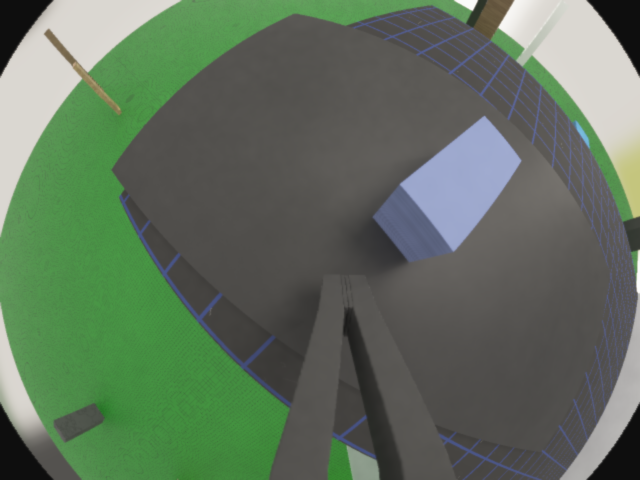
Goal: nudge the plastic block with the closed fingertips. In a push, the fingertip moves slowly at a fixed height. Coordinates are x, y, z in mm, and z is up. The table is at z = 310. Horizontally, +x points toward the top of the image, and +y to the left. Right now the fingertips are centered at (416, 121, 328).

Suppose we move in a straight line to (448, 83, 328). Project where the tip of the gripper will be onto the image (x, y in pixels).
(411, 227)

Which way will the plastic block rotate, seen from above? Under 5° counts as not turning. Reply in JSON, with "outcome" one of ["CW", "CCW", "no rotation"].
{"outcome": "no rotation"}
